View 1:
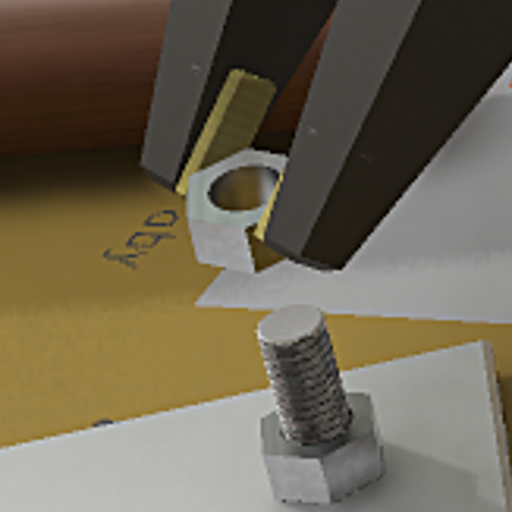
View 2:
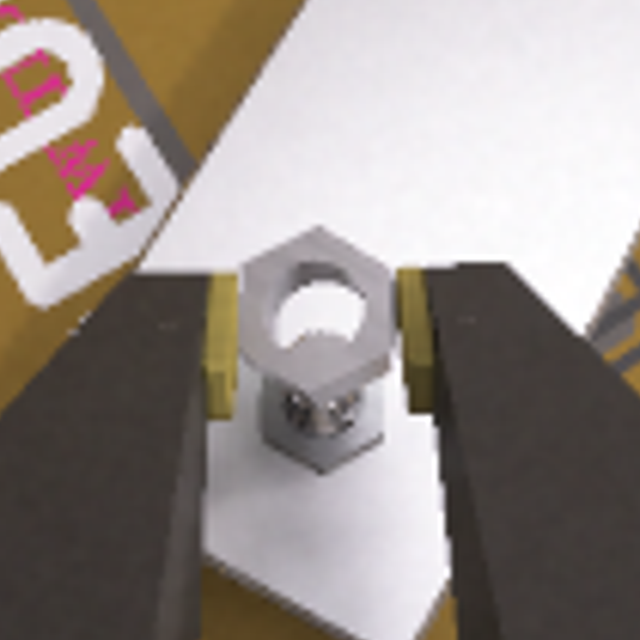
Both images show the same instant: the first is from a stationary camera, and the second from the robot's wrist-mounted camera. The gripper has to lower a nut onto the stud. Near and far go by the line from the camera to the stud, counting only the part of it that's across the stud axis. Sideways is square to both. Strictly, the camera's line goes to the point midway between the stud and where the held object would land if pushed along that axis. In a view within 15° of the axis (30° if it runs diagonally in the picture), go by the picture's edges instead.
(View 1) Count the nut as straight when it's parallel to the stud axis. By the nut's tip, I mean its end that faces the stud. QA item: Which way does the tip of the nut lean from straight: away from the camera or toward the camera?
The tip leans 7° away from the camera.
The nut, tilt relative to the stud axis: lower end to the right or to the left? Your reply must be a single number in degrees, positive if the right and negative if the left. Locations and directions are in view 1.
-1
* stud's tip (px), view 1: x=290, y=322
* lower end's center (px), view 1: x=257, y=235
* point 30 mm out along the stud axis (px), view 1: x=231, y=100
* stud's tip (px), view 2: x=321, y=369
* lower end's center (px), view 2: x=323, y=328
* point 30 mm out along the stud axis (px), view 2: x=319, y=290
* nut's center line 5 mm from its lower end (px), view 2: x=316, y=313
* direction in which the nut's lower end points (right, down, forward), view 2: [0.10, 0.42, 0.90]
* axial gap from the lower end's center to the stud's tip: 13 mm
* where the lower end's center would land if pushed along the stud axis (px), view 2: x=323, y=358
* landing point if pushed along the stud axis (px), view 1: x=281, y=325
